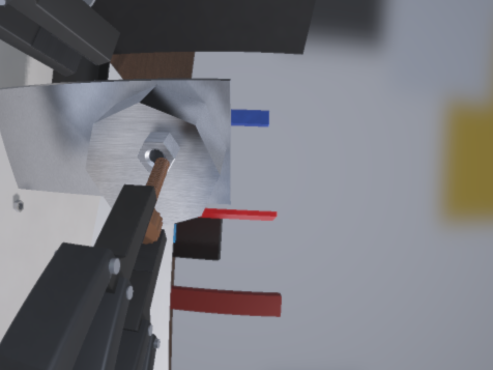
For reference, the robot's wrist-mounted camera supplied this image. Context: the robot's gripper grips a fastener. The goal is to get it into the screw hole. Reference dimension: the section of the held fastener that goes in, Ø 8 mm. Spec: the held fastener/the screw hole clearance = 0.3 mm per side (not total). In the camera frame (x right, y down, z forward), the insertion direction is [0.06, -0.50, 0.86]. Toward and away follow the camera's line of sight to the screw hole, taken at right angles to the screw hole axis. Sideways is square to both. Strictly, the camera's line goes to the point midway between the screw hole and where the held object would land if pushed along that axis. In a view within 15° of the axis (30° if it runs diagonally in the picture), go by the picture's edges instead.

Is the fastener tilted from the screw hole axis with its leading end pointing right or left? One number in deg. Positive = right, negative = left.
-4.7
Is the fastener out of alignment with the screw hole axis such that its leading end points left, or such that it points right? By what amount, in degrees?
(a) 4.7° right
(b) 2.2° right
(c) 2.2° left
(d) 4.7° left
d
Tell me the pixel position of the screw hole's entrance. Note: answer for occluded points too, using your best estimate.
(155, 158)
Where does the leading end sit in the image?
(162, 163)
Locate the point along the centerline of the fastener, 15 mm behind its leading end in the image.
(155, 182)
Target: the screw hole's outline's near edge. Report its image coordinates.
(158, 152)
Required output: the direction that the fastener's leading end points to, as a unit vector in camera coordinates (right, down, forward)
[0.06, -0.63, 0.77]
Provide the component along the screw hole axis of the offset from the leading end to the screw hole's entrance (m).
0.005 m
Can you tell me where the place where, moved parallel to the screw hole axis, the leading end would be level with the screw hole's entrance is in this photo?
(165, 158)
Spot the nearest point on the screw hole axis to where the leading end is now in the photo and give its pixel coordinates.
(152, 162)
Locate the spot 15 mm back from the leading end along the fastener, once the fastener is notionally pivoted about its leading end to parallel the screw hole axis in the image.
(154, 178)
